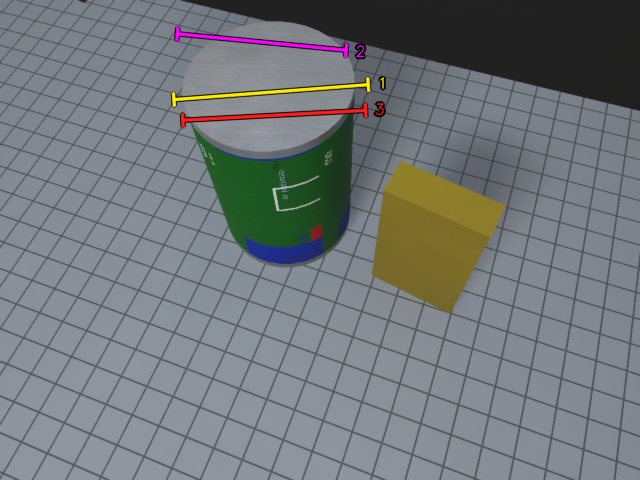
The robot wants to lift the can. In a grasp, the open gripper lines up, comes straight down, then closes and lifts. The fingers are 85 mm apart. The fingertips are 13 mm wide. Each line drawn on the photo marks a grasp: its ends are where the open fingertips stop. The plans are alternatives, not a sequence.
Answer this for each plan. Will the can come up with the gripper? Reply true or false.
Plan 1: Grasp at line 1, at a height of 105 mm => true
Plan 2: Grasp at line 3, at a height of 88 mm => true
